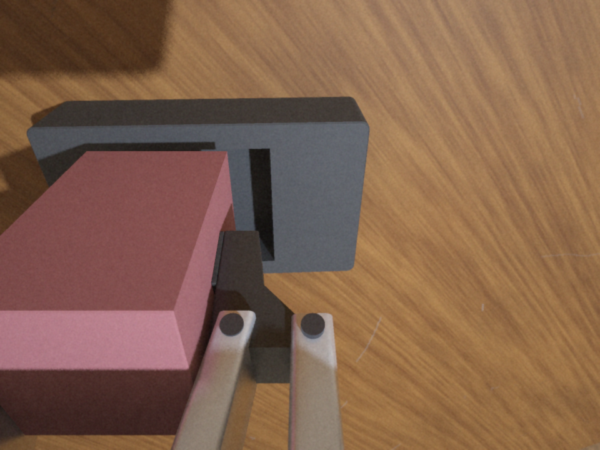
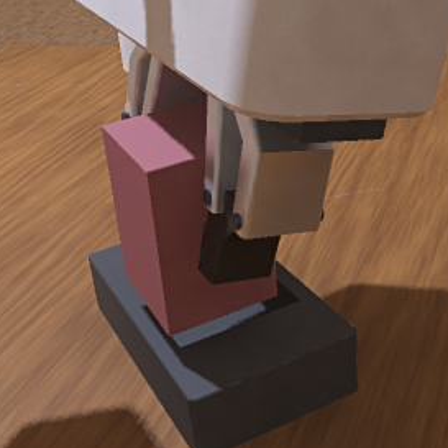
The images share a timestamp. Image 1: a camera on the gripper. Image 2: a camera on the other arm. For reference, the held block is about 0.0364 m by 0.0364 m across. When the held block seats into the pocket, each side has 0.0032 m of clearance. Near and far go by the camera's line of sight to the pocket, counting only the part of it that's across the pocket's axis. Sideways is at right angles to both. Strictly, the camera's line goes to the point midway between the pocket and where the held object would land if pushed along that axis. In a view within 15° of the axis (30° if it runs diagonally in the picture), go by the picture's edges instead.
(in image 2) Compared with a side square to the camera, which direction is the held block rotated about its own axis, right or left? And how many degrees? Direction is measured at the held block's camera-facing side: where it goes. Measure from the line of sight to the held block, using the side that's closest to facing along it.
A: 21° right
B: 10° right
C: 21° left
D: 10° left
A

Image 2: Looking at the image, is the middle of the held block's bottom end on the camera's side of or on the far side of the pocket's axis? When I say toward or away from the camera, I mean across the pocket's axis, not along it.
Camera's side

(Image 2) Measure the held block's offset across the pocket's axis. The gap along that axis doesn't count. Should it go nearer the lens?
No

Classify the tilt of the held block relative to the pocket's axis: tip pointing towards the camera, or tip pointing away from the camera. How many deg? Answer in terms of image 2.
3° away
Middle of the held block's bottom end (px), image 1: [170, 209]
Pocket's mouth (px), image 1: [205, 212]
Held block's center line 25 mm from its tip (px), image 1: [142, 268]
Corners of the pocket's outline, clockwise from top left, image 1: [119, 151], [269, 148], [274, 260], [151, 264]
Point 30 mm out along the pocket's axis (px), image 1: [188, 277]
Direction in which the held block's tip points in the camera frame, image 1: [0.00, -0.58, 0.81]
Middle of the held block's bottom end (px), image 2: [199, 286]
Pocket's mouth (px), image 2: [212, 291]
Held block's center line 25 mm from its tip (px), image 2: [191, 219]
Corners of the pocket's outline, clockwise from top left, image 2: [131, 282], [239, 245], [300, 300], [180, 347]
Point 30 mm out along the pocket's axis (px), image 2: [203, 213]
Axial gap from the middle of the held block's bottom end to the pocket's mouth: 9 mm
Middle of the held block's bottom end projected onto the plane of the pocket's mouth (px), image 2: [202, 309]
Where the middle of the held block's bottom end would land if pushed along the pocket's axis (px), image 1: [176, 192]
